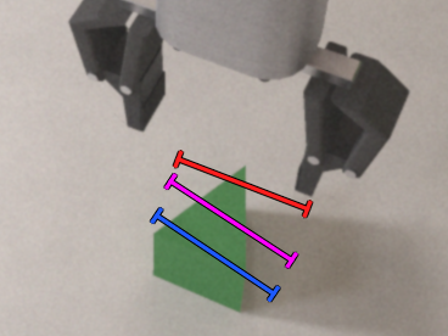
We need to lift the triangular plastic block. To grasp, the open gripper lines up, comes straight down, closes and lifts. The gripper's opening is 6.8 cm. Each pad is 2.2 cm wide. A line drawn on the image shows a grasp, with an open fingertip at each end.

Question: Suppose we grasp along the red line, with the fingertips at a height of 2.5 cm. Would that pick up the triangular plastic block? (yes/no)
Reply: yes
